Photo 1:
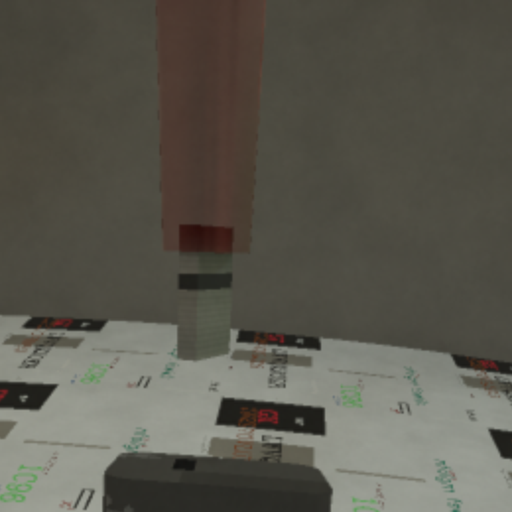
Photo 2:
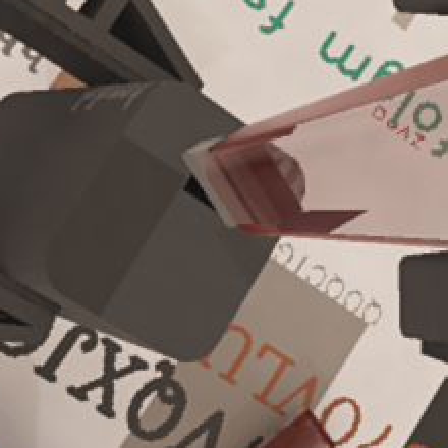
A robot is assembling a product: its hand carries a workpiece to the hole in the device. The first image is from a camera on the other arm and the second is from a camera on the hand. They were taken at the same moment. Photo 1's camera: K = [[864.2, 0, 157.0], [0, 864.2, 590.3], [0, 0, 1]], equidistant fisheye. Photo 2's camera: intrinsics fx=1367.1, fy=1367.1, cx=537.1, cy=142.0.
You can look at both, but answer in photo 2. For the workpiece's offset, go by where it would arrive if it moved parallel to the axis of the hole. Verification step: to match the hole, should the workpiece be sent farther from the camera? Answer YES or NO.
YES

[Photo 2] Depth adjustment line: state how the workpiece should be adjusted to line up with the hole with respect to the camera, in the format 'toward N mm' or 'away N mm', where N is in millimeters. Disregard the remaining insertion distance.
away 7 mm

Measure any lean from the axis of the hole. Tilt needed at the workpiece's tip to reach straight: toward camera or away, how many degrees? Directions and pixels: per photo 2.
Toward, 4°

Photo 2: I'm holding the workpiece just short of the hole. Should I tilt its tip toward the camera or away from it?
Toward the camera.

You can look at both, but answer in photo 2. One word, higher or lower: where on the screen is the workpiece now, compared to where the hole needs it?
higher

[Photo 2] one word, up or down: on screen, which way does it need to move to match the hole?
down

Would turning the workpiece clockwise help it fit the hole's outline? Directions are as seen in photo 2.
No.

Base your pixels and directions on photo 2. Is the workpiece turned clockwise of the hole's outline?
Yes.

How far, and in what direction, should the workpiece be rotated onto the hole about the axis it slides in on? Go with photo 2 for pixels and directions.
25 degrees counterclockwise

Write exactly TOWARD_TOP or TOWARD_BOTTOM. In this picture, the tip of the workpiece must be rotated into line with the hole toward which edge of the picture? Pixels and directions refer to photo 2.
TOWARD_TOP

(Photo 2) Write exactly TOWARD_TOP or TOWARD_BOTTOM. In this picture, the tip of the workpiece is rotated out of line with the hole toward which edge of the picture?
TOWARD_BOTTOM
